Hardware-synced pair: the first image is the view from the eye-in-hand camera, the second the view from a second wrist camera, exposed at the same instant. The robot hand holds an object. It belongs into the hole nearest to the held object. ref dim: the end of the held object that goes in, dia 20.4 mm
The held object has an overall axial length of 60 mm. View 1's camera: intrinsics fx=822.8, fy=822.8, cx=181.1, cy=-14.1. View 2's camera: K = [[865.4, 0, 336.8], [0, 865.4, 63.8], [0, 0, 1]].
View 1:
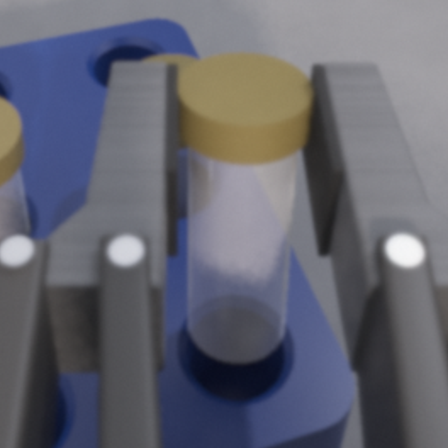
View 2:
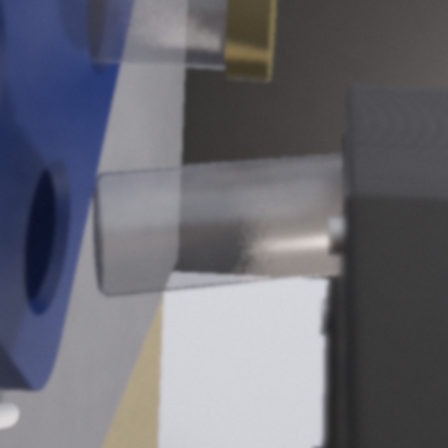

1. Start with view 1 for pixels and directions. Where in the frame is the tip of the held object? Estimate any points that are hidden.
(235, 325)
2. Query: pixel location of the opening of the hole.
(235, 347)
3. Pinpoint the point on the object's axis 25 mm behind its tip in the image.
(239, 234)
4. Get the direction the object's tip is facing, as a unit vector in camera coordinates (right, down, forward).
[0.00, 0.90, 0.43]
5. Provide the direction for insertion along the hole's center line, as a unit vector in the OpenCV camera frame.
[0.00, 0.80, 0.59]
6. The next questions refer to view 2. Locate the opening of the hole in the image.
(49, 235)
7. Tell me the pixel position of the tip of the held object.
(98, 234)
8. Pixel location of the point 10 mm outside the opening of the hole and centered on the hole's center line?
(110, 238)
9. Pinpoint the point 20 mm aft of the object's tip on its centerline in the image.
(220, 223)
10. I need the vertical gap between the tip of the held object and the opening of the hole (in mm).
8
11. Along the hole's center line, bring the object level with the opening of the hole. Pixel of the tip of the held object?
(49, 232)
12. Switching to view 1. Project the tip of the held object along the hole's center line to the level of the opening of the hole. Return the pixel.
(234, 345)
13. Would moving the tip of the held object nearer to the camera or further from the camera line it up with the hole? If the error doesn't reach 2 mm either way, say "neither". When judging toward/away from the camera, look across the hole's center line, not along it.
neither
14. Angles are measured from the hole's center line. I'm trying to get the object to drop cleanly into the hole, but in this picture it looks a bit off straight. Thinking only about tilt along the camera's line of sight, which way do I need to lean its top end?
Toward the camera
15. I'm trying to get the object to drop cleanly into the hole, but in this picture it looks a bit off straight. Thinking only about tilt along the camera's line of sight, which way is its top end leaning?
Away from the camera
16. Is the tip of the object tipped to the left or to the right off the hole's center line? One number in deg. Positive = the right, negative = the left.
1
